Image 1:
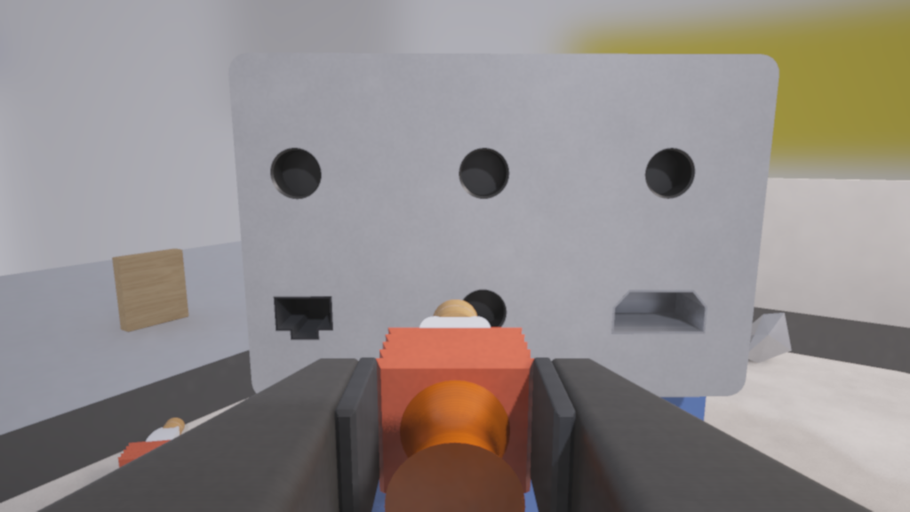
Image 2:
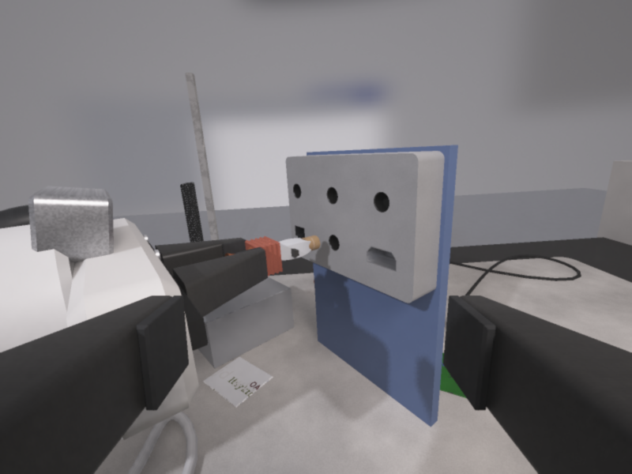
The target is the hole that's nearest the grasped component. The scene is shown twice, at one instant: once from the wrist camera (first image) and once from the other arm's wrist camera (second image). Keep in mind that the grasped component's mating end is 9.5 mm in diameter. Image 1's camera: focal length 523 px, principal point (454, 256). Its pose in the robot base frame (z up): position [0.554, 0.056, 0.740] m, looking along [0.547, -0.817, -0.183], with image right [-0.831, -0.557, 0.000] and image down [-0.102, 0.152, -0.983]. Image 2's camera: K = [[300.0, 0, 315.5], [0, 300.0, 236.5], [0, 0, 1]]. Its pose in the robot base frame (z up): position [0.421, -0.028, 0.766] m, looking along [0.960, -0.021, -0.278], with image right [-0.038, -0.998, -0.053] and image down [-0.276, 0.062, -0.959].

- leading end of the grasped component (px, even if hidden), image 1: (454, 320)
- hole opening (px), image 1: (482, 312)
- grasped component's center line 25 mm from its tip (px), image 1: (454, 367)
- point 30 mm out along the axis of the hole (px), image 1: (494, 363)
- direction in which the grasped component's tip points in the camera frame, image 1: [0.00, -0.18, 0.98]
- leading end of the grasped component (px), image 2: (316, 242)
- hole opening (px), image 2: (334, 242)
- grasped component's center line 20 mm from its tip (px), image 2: (290, 248)
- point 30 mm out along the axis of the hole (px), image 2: (296, 253)
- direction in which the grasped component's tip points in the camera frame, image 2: [0.81, -0.20, 0.55]
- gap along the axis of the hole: 10.0 mm
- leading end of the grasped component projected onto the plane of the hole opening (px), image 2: (327, 238)
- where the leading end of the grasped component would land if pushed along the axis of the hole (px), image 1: (454, 307)

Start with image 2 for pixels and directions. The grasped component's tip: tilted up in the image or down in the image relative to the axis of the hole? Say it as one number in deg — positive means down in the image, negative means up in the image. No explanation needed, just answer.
0

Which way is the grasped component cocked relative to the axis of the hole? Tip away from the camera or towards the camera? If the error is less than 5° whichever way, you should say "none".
none

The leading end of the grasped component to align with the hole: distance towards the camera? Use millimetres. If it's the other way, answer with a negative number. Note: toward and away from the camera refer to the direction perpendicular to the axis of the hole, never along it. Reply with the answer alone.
5.6

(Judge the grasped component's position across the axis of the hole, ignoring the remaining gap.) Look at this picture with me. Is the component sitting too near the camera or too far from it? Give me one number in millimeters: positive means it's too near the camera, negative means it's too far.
-5.6 mm

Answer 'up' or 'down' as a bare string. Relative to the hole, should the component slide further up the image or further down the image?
down

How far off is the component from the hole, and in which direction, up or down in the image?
3.6 mm up
